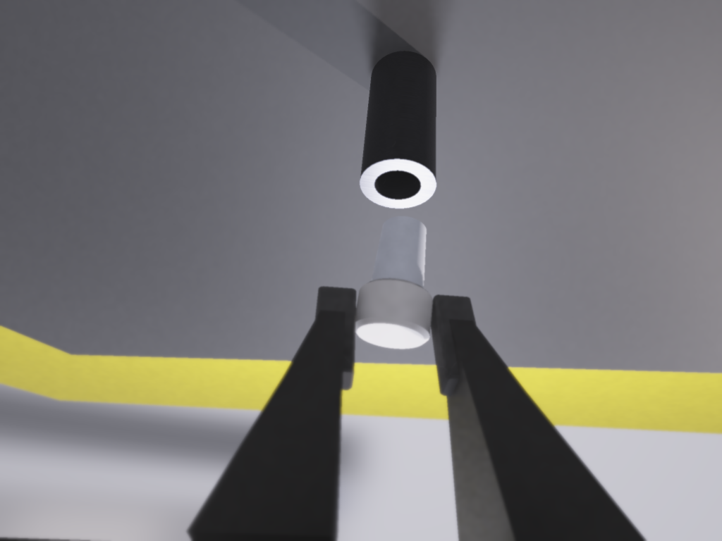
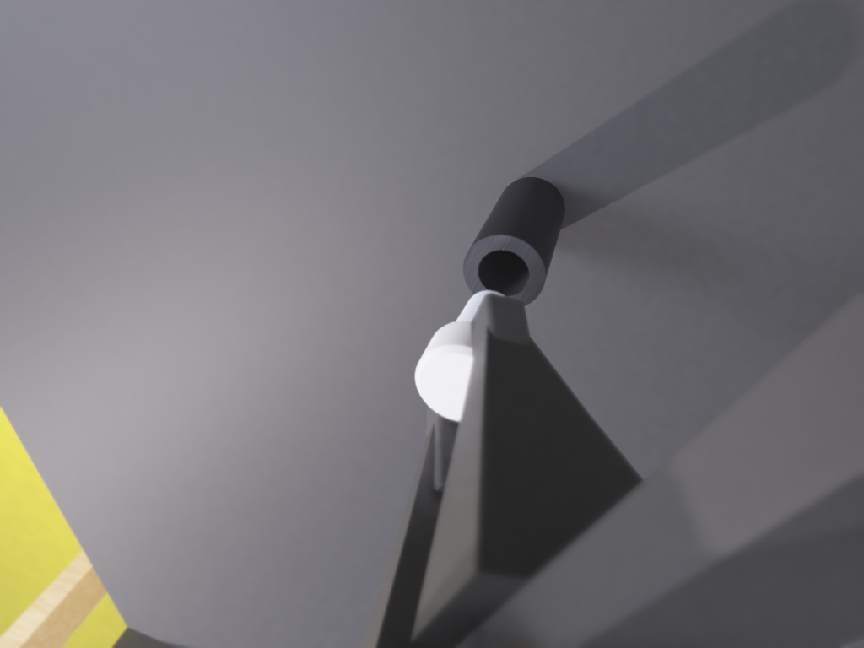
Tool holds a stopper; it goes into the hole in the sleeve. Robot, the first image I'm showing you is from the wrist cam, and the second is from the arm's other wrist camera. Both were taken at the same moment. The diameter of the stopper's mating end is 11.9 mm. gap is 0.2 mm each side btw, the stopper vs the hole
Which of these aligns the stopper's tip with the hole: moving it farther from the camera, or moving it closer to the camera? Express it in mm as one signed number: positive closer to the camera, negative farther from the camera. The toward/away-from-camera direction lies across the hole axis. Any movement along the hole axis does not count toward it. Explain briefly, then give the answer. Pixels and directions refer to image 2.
Image 2: leading end at (490, 312), hole at (503, 273)
Image 1: leading end at (404, 229), hole at (397, 185)
Let g be the gap along the axis, d the offset away from image 2's camera, and s the offset to the right in image 2
s ≈ 0.8 mm
In image 2 it looks 8.9 mm out along the axis: 0.51 g + 0.86 d - 0.01 s = 8.9
In image 1 it looks 10.4 mm out along the axis: 0.78 g + 0.04 d - 0.62 s = 10.4
Solving: g = 13.9 mm, d = 2.1 mm
Answer: 2.1

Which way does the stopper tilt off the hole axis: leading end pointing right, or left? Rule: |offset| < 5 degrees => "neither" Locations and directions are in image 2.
neither

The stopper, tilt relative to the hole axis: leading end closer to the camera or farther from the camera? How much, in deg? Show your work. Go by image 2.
If it were straight, the stopper would be seen about 35° from end-on
It's seen about 31° from end-on
Its tail end leans 35 - 31 = 4° closer to the camera, so its leading end points farther from the camera
Answer: 4 degrees farther
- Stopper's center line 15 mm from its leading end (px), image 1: (397, 283)
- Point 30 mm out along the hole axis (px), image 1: (391, 289)
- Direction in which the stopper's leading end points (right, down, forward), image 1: [0.15, -0.87, 0.47]
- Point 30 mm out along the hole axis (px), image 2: (471, 346)
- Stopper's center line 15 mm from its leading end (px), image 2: (475, 348)
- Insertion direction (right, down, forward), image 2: [0.30, -0.54, 0.78]
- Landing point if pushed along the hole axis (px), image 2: (503, 282)
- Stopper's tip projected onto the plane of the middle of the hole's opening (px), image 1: (406, 184)
